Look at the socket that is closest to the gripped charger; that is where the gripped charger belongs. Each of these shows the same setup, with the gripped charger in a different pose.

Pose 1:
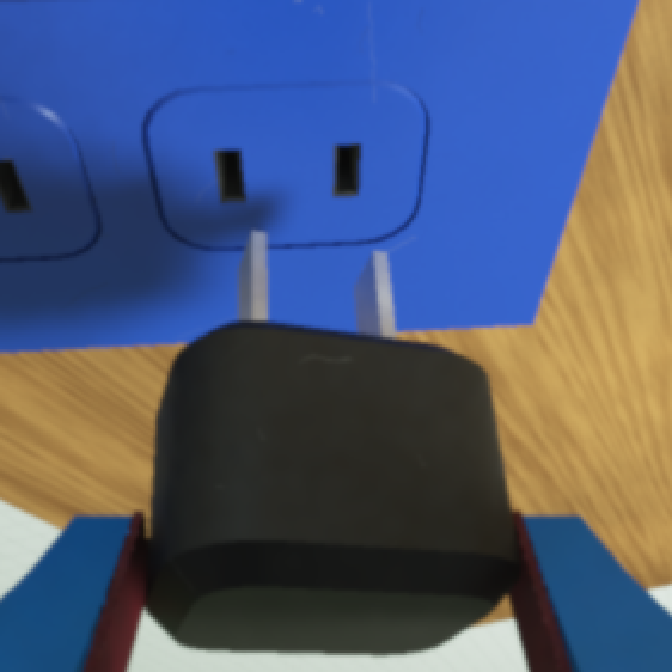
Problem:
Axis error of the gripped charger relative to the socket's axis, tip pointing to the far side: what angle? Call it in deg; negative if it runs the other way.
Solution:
-2
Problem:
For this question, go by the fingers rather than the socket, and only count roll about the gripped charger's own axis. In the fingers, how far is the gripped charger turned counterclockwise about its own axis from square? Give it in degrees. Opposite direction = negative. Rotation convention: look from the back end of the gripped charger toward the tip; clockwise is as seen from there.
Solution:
-17

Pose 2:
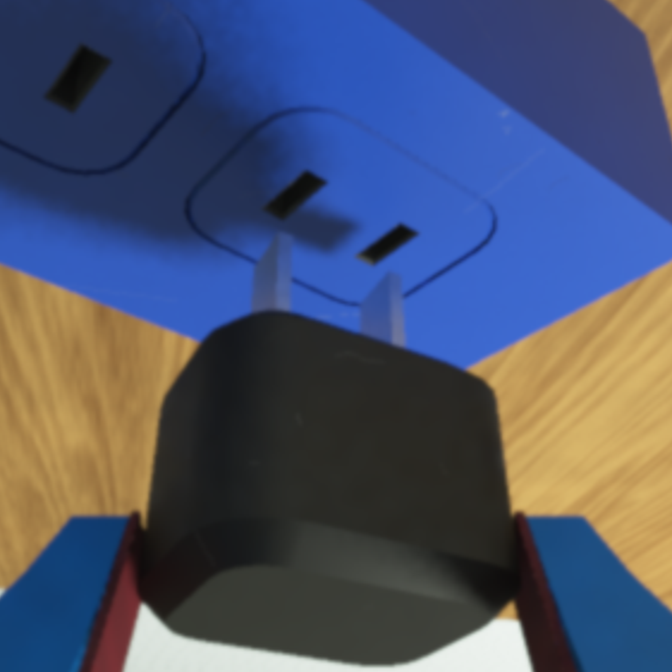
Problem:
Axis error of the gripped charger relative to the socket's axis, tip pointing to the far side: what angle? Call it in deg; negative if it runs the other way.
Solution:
5
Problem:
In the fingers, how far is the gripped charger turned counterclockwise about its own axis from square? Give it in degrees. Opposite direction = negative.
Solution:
-28

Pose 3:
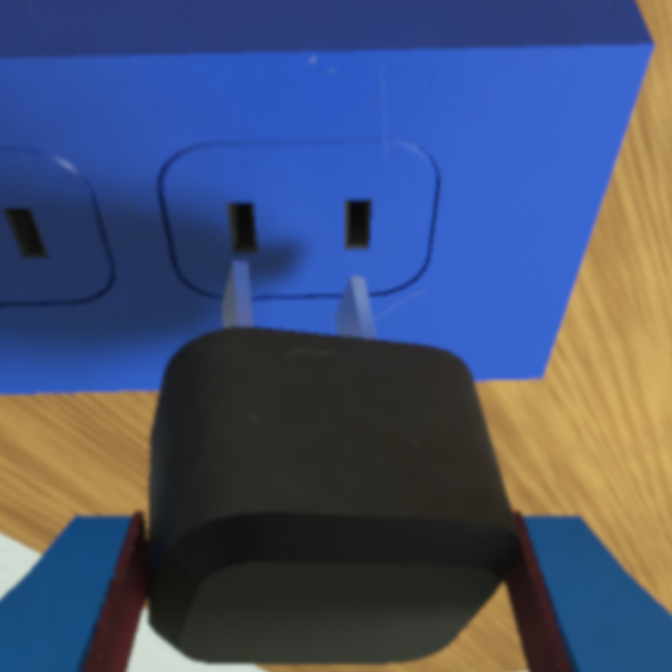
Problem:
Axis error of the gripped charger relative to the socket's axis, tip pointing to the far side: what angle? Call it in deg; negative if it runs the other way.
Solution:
4
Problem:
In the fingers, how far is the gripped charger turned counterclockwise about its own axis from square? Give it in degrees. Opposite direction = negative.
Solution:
-16

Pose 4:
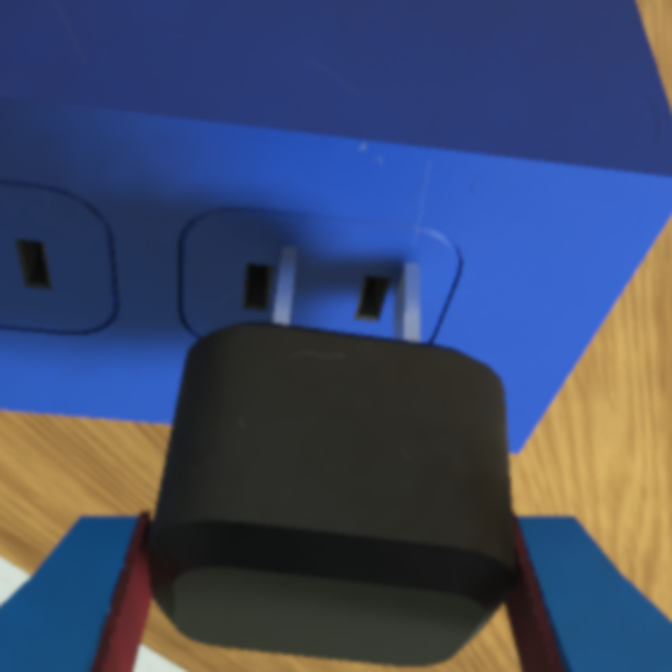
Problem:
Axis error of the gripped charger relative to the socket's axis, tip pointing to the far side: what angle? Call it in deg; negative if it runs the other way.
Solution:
1
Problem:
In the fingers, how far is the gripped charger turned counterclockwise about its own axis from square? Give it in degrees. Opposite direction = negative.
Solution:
-7

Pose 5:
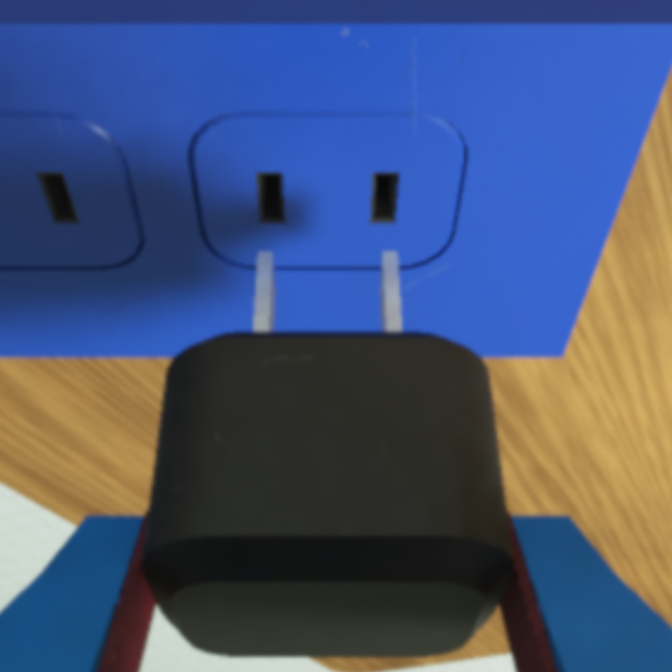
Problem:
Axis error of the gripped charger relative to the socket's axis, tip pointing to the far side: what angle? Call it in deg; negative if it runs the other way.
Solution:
0
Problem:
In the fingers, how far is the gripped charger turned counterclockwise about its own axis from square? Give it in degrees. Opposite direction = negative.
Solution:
0

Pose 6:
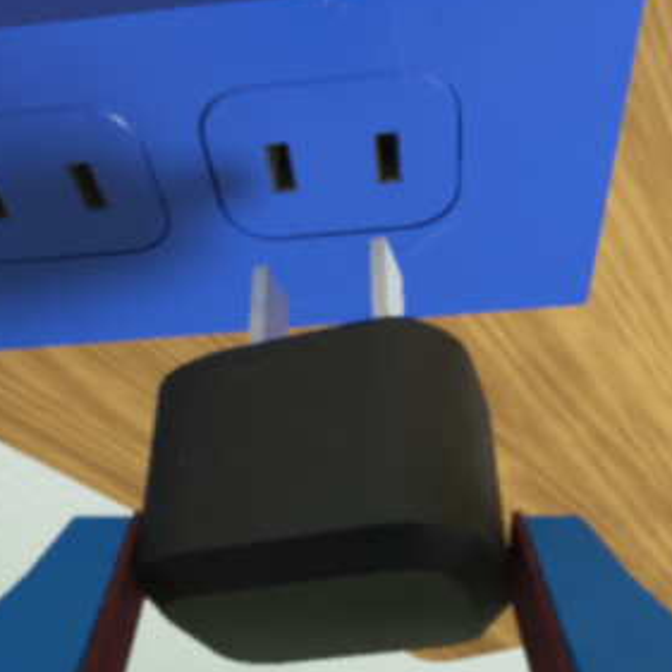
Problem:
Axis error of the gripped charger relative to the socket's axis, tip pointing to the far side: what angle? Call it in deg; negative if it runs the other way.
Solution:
-1
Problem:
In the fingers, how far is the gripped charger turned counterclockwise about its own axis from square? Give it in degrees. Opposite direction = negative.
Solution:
19

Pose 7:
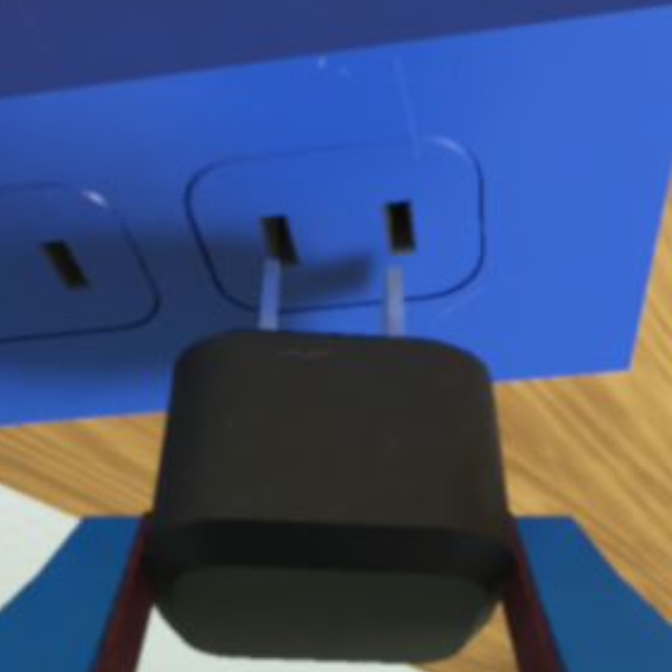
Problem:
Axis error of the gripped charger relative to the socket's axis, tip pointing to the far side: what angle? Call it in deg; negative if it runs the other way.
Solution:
4
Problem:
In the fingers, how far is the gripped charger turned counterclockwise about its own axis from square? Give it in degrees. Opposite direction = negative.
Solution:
-4
